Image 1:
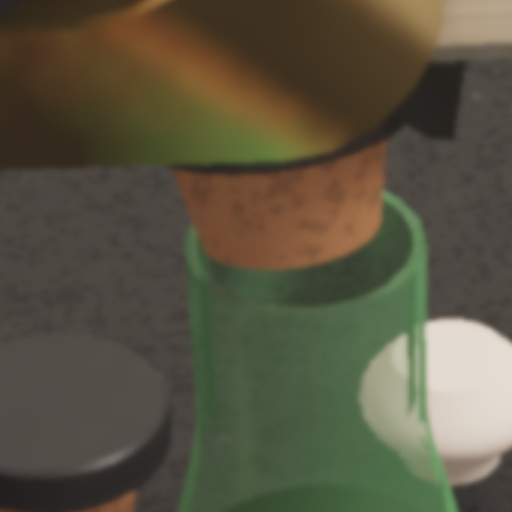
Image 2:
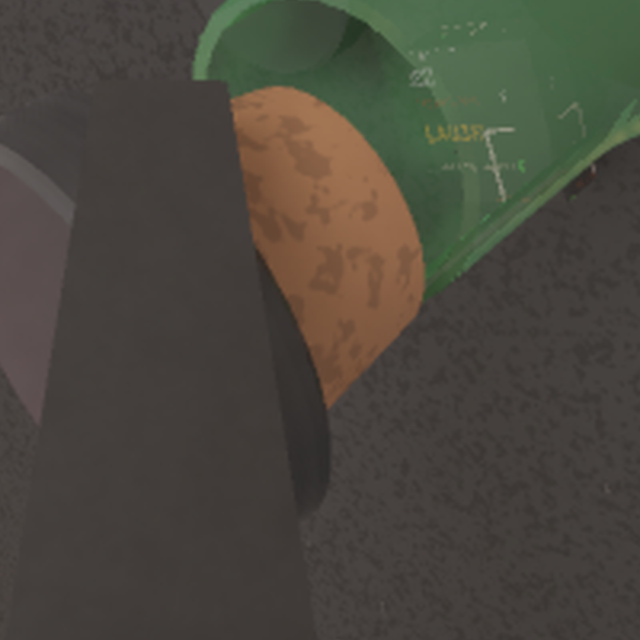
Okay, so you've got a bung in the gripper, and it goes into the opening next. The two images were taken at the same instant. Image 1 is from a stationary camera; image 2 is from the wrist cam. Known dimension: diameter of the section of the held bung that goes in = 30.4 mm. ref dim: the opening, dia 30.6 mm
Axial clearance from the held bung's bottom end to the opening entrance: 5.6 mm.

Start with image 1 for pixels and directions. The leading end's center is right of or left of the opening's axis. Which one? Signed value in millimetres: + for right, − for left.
-2

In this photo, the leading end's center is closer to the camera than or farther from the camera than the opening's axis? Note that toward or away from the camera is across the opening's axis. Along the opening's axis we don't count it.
Closer

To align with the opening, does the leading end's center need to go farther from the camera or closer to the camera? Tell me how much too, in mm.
4 mm farther

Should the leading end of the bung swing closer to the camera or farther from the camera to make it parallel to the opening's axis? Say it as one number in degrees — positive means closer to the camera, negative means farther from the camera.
-10

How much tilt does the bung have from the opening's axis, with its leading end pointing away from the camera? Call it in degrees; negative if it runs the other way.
-10

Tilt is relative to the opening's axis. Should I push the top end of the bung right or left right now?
Right

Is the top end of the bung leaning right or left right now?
Left
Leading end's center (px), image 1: (290, 228)
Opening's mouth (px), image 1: (305, 242)
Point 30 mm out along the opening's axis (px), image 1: (297, 62)
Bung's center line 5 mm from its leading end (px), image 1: (285, 195)
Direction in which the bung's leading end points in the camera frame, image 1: [0.07, 0.85, 0.52]
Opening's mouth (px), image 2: (325, 153)
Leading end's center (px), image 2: (324, 213)
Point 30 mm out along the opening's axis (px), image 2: (100, 311)
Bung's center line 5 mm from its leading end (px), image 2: (283, 239)
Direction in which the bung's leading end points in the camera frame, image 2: [0.79, -0.50, 0.35]
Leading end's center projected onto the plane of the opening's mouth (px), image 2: (361, 186)
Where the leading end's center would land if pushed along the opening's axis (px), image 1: (292, 260)

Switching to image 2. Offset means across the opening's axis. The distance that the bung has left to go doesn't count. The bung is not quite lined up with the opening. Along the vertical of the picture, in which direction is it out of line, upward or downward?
Downward

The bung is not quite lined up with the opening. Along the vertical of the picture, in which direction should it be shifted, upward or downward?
Upward

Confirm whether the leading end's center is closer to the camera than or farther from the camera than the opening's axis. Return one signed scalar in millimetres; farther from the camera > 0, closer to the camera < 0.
-1

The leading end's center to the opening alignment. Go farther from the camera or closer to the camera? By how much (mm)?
1 mm farther
